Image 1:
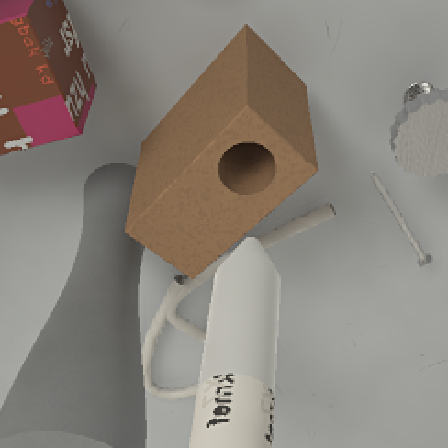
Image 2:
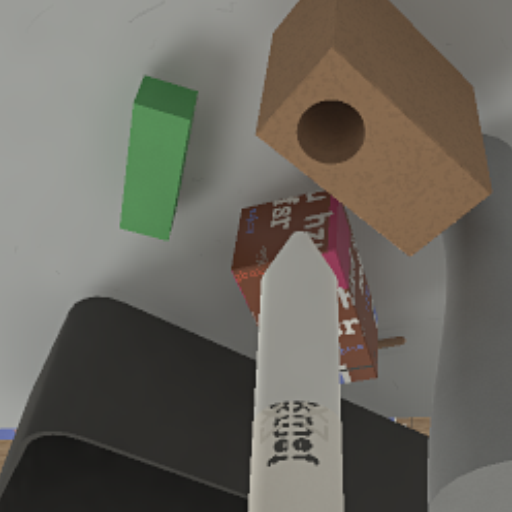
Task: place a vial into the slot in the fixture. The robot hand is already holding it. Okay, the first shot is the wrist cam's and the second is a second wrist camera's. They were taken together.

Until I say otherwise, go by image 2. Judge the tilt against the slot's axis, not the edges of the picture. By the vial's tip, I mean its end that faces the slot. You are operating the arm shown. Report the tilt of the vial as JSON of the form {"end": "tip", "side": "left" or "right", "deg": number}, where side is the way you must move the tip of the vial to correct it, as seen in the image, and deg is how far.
{"end": "tip", "side": "right", "deg": 2.8}
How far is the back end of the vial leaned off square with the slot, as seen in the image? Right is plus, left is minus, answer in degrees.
2.8°
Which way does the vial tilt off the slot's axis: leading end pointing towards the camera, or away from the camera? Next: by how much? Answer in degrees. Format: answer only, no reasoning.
towards, 4.1 degrees
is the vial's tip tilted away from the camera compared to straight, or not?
no
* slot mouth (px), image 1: (247, 169)
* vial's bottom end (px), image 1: (251, 242)
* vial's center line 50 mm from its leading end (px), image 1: (235, 394)
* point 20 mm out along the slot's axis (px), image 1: (247, 206)
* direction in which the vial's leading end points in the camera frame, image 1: [0.11, -0.79, 0.60]
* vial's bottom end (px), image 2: (300, 238)
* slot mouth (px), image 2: (330, 133)
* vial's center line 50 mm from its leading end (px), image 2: (297, 422)
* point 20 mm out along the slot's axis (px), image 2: (328, 176)
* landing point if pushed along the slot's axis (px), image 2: (309, 131)
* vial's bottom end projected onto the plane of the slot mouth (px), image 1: (249, 152)
